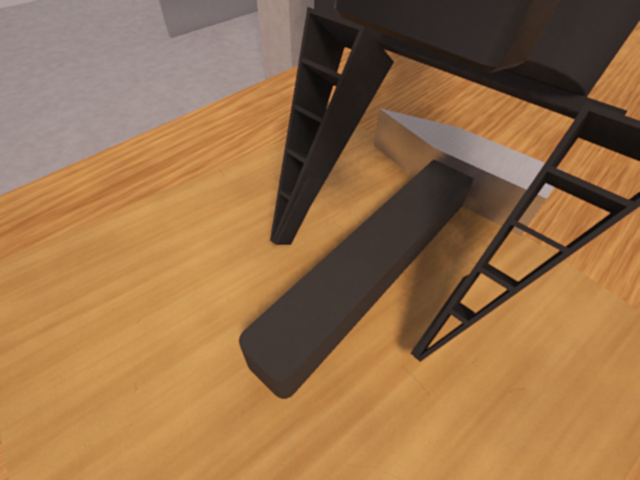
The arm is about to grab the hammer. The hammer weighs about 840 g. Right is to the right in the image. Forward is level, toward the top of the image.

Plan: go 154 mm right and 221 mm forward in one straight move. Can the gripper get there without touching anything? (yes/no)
no
